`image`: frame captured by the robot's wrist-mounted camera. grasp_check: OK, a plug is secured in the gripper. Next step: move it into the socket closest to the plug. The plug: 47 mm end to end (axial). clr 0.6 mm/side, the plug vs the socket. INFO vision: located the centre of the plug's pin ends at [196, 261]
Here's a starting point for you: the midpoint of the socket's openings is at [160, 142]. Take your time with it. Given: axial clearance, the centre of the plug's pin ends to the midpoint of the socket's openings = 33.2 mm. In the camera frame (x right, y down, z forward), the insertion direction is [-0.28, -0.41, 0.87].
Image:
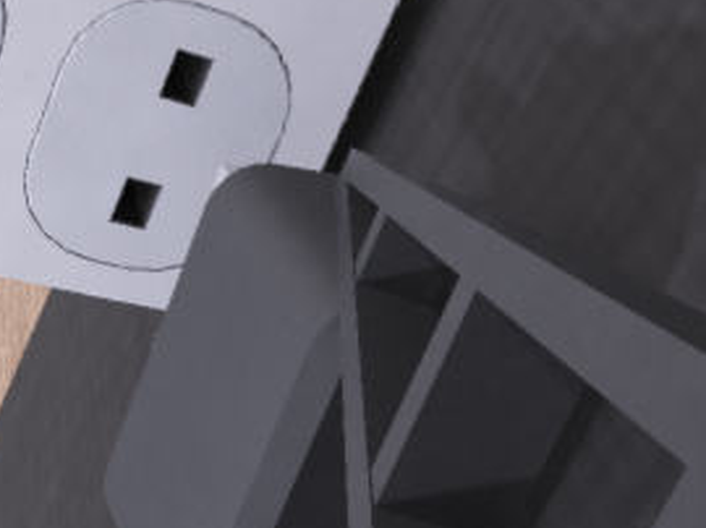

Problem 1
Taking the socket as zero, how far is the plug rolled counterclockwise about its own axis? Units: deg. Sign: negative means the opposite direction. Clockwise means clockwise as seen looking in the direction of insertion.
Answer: 2
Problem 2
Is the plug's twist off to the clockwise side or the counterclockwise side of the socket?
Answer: counterclockwise
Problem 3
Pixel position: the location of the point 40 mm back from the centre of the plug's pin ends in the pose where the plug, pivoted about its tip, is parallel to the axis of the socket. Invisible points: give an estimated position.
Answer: [268, 479]
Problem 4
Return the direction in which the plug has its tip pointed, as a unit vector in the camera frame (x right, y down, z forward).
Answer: [-0.43, -0.43, 0.79]
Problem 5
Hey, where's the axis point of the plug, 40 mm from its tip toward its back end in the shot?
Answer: [332, 477]
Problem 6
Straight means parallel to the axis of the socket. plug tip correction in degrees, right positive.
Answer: 9
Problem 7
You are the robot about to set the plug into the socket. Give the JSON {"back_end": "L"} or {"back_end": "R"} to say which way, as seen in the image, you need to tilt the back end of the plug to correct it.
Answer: {"back_end": "L"}
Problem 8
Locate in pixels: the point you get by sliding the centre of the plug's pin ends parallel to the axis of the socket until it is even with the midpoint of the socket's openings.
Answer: [159, 148]
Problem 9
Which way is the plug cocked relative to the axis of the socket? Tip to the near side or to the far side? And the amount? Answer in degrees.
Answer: near side, 5°
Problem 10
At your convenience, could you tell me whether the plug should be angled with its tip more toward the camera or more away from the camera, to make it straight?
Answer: Away
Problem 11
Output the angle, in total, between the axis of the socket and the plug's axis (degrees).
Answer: 10°
